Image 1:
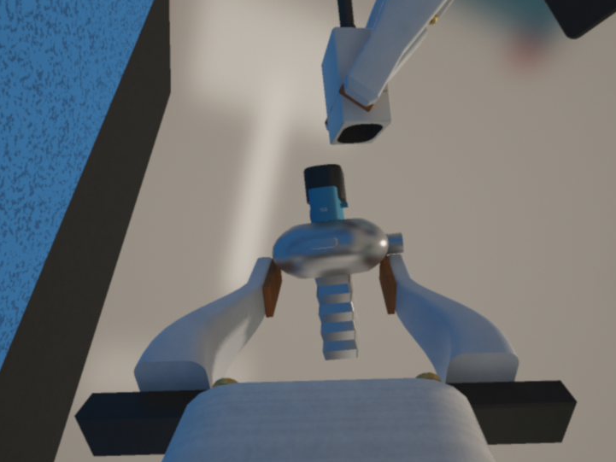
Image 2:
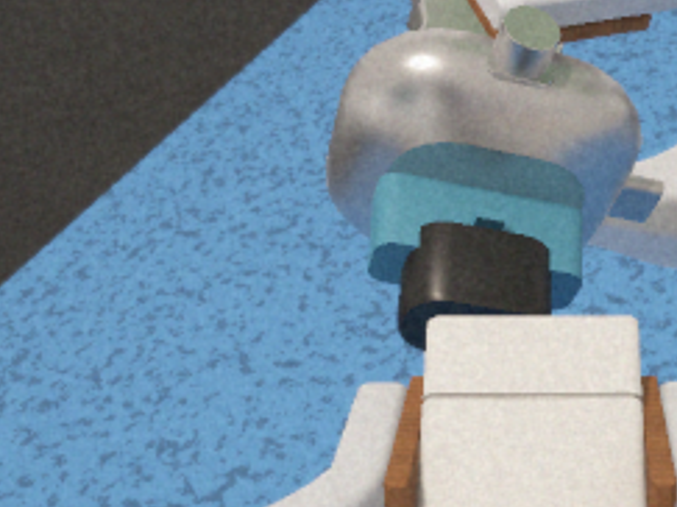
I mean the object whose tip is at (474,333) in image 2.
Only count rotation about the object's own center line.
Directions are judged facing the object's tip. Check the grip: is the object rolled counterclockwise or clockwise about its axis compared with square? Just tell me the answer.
Clockwise
